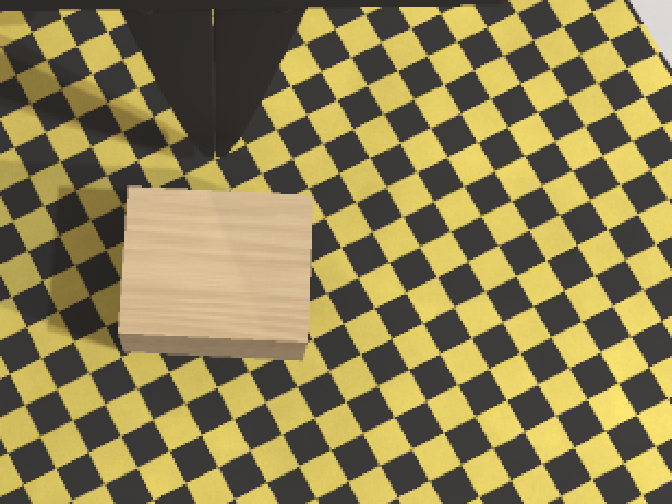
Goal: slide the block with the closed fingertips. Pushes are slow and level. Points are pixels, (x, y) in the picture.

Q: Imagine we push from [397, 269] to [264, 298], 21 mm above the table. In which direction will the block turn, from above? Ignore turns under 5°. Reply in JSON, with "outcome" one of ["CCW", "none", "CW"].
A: {"outcome": "CW"}
